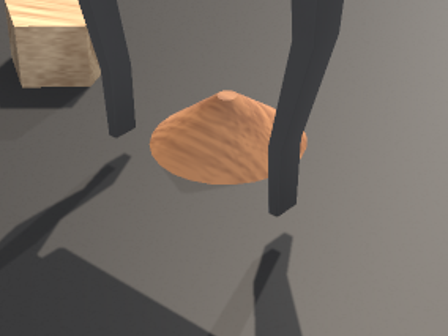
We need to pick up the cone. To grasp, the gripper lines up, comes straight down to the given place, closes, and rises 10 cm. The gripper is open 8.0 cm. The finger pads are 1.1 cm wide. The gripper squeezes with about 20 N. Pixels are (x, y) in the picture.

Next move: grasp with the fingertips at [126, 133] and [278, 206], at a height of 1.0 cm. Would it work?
No.
